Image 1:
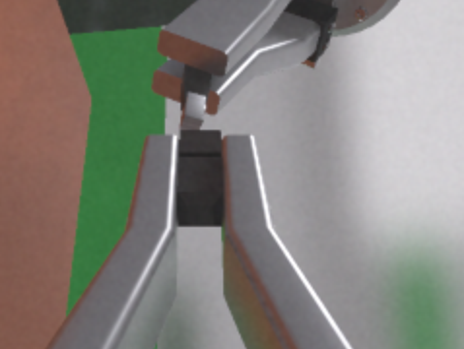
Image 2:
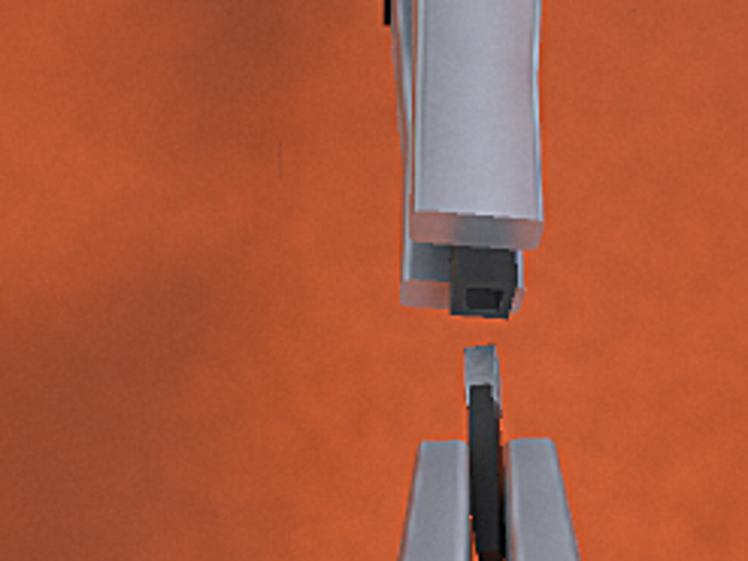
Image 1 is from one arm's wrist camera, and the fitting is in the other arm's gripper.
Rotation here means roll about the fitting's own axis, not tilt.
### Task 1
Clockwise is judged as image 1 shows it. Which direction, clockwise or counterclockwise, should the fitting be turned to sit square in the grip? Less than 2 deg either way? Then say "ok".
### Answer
counterclockwise
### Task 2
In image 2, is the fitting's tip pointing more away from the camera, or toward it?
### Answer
away
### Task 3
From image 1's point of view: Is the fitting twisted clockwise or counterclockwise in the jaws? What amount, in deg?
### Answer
9 deg clockwise
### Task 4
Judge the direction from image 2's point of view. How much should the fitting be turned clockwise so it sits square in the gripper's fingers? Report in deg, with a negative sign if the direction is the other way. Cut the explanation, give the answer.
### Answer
+9
